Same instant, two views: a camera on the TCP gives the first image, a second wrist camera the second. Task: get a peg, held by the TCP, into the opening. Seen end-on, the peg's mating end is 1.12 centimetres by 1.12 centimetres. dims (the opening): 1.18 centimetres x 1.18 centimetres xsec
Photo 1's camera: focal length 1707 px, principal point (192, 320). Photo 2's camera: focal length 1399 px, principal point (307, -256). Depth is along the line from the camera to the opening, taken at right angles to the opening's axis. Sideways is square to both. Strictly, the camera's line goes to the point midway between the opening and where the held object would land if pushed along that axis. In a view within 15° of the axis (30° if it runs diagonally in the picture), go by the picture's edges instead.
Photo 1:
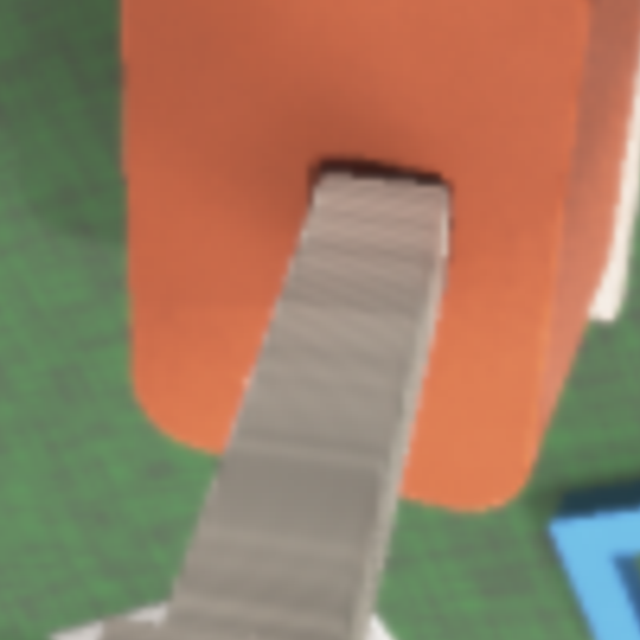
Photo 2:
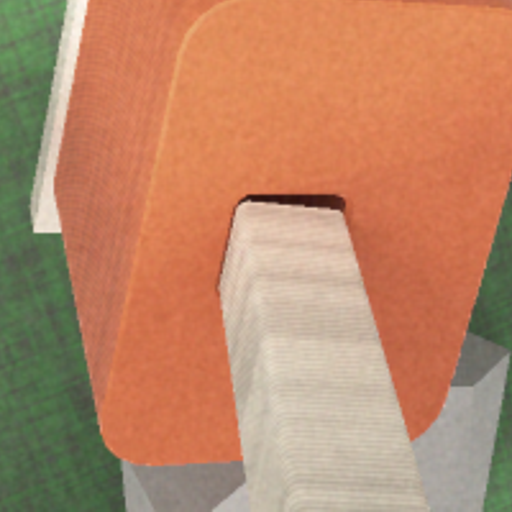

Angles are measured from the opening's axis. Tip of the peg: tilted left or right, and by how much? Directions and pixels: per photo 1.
Left by 8°
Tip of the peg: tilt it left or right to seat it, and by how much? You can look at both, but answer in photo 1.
Right by 8°
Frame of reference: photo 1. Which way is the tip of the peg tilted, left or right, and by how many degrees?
Left, 8 degrees
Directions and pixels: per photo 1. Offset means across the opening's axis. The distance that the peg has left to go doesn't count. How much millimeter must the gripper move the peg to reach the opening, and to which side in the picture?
1 mm to the left
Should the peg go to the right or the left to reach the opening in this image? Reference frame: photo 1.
The left
